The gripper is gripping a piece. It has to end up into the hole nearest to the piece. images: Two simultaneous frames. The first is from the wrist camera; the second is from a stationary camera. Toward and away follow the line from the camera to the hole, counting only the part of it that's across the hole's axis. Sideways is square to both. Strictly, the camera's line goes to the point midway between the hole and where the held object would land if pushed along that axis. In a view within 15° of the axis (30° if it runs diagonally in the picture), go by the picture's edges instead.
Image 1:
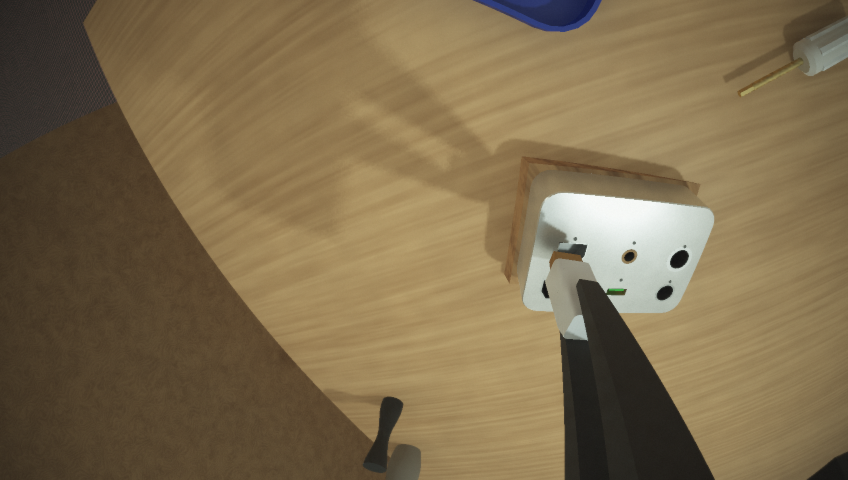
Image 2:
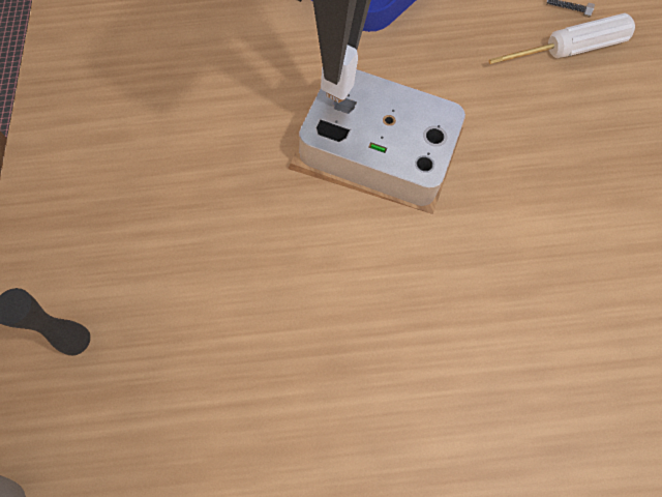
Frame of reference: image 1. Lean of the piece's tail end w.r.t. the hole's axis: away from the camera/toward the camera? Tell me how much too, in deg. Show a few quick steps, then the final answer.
Tip at (563, 261)
30 mm back along its center line: (578, 305)
If it were straight, that would be at (577, 302)
The difference has a component of 3.3 px away from the camera
At about 1.65 px/mm, that's 3.3 / 1.65 = 2.0 mm
Its tail end leans asin(2.0 / 30) = 4° that way, so its tip points toward the camera
Final answer: away, 4°
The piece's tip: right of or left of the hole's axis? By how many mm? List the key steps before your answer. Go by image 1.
Tip at (563, 261), hole at (571, 253)
Gap along the axis ≈ 8.3 mm
Pushed straight in, it lands at (559, 252)
Its miss has a component of 10.7 px left
Scale that way ≈ 1.95 px/mm
Offset = 10.7 / 1.95 = 5.5 mm
Final answer: left, 5.5 mm
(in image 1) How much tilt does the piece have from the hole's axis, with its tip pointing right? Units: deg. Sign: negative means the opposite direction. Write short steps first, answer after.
Tip at (563, 261)
30 mm back along its center line: (578, 305)
If it were straight, that would be at (577, 302)
The difference has a component of 0.5 px right
At about 2.32 px/mm, that's 0.5 / 2.32 = 0.2 mm
Its tail end leans asin(0.2 / 30) = 0° that way
Final answer: 0
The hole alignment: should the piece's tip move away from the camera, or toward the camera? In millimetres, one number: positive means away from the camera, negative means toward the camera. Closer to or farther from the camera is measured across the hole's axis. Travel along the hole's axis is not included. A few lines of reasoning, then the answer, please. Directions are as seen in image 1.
Image 1: tip at (563, 261), hole at (571, 253)
Image 2: tip at (336, 93), hole at (344, 104)
Let g be the gap along the axis, d the offset away from image 1's camera, and s the offset to the right in image 1
s ≈ -5.5 mm
In image 1 it looks 2.2 mm out along the axis: 0.61 g + 0.79 d + 0.02 s = 2.2
In image 2 it looks 6.7 mm out along the axis: 0.61 g - 0.77 d + 0.2 s = 6.7
Solving: g = 8.3 mm, d = -3.5 mm
Final answer: 3.5
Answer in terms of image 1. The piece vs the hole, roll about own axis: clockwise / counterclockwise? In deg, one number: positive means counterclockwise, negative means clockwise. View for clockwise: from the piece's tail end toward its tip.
-8
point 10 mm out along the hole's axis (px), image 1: (576, 264)
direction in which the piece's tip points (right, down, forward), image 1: [0.04, -0.58, 0.81]
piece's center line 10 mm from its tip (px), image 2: (337, 85)
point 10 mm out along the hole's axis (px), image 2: (345, 95)
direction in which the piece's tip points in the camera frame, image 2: [-0.06, 0.32, 0.95]
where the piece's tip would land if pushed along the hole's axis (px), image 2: (335, 101)
